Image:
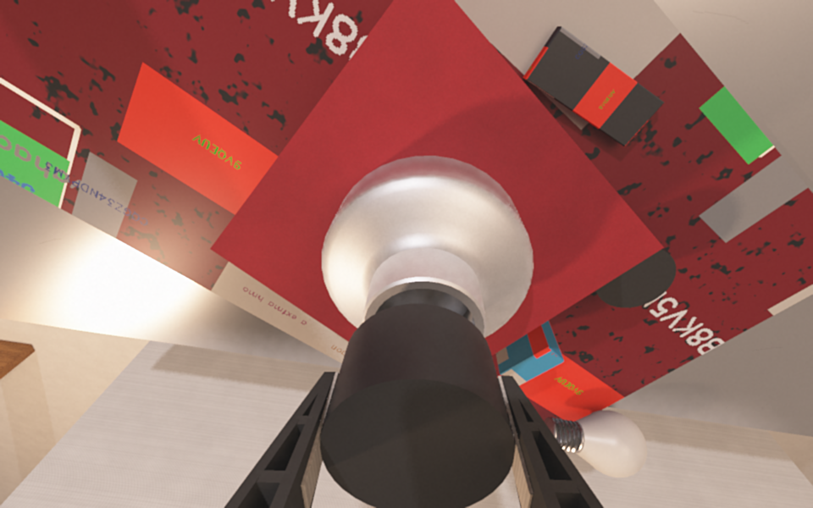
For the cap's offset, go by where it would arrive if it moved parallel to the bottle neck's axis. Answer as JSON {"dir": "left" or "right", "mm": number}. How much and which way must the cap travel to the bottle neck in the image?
{"dir": "right", "mm": 1.4}

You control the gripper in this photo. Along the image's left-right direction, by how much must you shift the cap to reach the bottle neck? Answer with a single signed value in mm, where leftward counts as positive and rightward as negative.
-1.4 mm

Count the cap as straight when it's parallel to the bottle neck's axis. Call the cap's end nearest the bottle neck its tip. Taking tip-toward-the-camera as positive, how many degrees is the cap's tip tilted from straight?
-7.9 degrees

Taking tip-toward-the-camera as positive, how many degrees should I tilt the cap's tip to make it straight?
7.9 degrees

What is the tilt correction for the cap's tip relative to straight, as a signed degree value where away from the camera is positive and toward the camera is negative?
-7.9°

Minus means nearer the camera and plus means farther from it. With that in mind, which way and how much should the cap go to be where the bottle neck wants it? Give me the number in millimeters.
-5.8 mm

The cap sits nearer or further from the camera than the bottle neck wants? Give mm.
Further, 5.8 mm.

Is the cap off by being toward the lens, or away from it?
Away from the lens, 5.8 mm.
